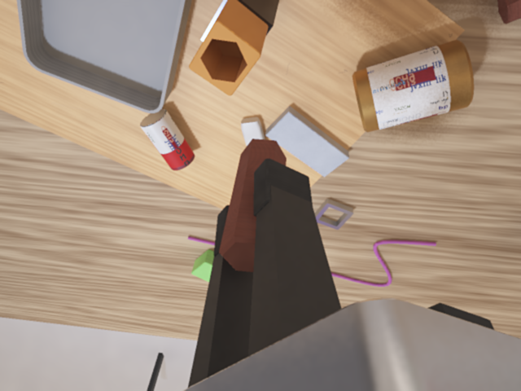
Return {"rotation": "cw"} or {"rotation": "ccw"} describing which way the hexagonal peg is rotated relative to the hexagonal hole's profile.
{"rotation": "ccw"}

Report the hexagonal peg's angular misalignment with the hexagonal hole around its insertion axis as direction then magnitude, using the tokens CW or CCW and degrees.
CCW 4

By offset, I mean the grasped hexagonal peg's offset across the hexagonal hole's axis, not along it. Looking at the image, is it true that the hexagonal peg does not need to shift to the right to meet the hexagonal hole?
Yes

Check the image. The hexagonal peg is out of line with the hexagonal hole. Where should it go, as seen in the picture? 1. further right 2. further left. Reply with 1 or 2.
2

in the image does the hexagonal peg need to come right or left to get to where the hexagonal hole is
left

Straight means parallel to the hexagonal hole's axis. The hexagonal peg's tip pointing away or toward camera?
away

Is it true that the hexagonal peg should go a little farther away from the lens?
No

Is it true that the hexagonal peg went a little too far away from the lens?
Yes
